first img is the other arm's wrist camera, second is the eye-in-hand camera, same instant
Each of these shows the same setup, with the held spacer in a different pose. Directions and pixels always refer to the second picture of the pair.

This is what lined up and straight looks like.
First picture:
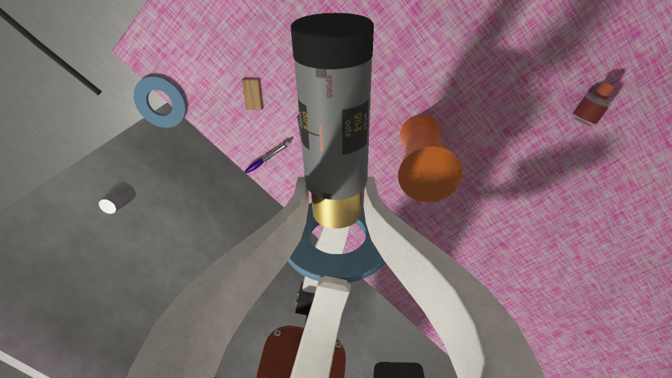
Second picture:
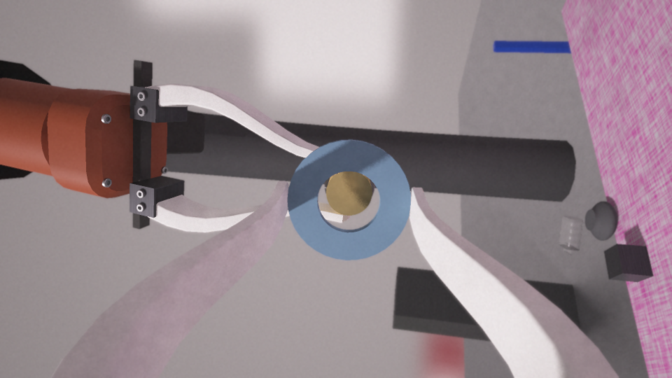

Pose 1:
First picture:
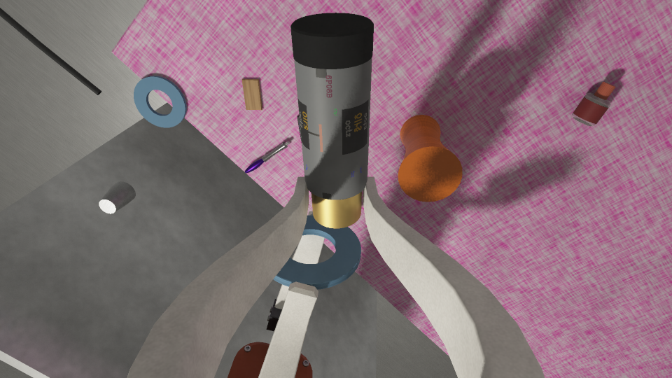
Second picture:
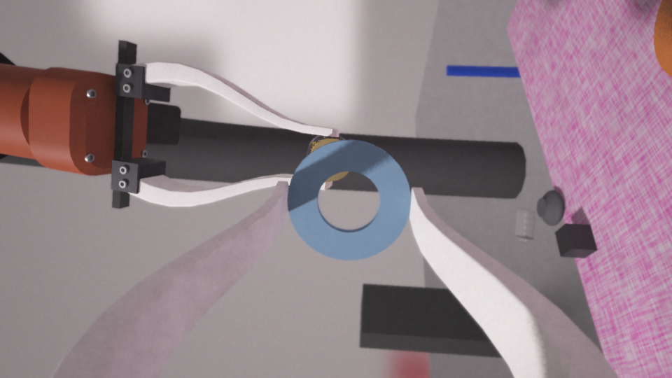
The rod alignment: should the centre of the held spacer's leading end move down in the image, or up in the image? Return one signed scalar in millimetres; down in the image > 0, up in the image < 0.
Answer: -15
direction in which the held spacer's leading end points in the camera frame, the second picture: [0.05, -0.21, 0.98]
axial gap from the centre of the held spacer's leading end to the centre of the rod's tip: 31 mm

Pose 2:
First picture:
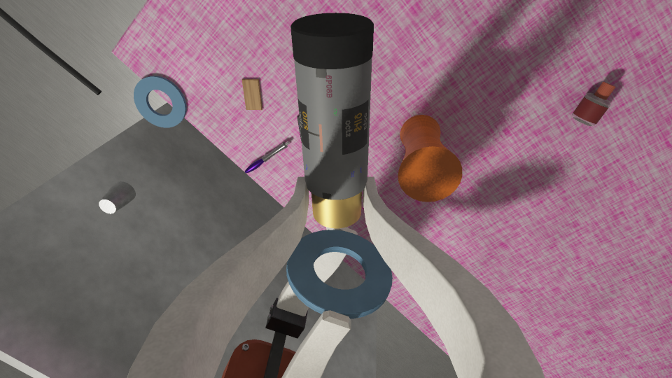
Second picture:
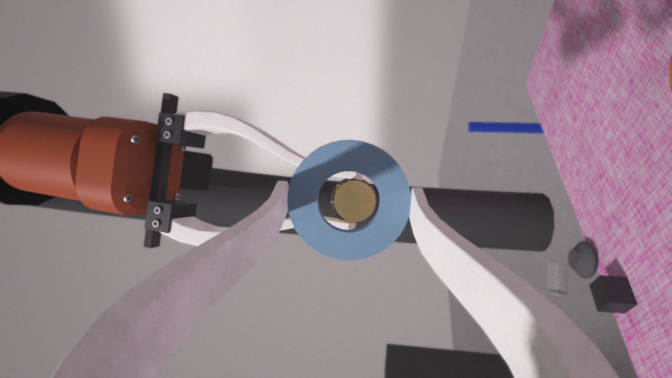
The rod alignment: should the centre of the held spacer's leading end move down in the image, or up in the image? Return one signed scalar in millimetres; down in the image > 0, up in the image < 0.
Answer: 2
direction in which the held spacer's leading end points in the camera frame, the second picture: [0.05, -0.21, 0.98]
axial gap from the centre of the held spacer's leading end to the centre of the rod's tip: 33 mm

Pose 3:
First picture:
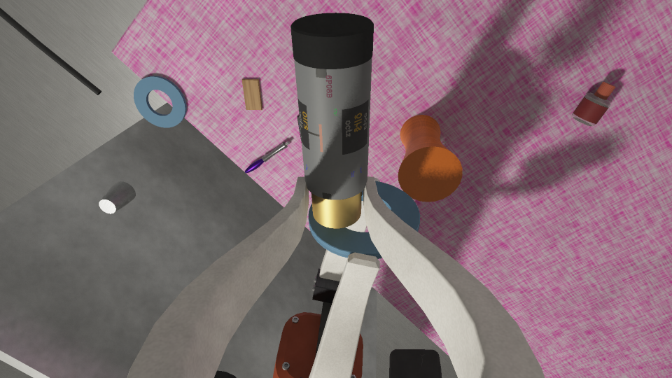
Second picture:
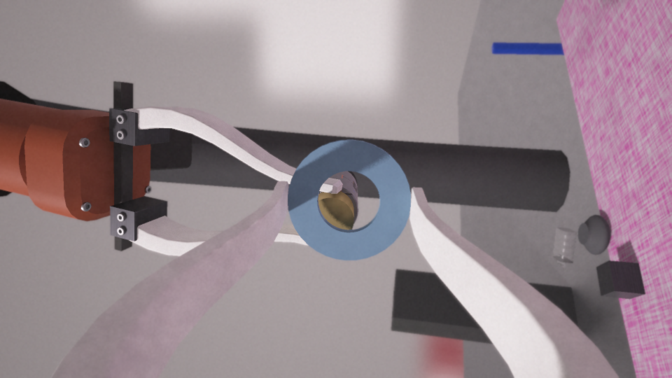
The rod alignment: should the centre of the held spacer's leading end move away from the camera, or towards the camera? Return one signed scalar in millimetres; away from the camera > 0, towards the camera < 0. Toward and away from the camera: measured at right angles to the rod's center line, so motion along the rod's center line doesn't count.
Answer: 13
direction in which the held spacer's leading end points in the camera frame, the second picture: [0.06, -0.20, 0.98]
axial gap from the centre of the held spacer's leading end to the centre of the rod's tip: 7 mm

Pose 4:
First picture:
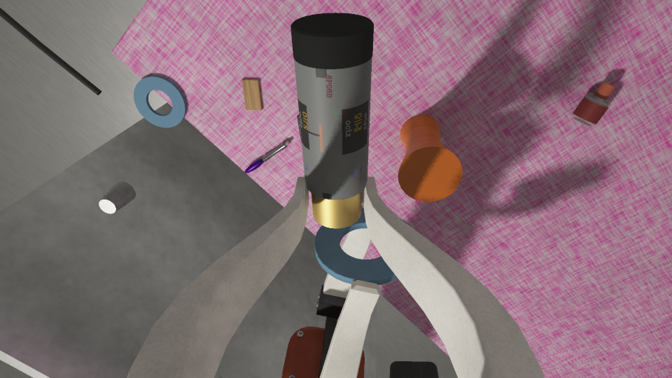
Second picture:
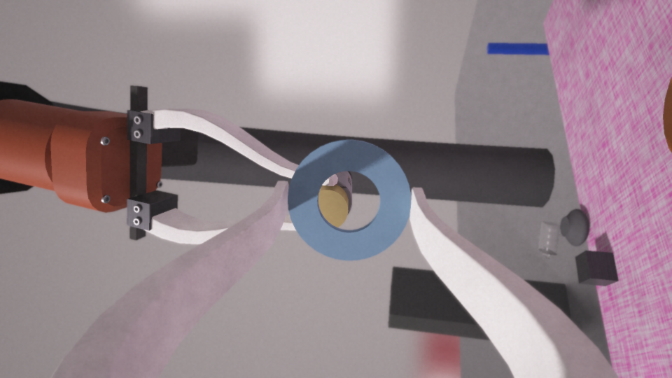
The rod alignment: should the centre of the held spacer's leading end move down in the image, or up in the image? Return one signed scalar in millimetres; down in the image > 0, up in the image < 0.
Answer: 13
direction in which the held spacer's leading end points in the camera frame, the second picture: [0.07, -0.19, 0.98]
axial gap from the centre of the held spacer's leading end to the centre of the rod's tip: 29 mm
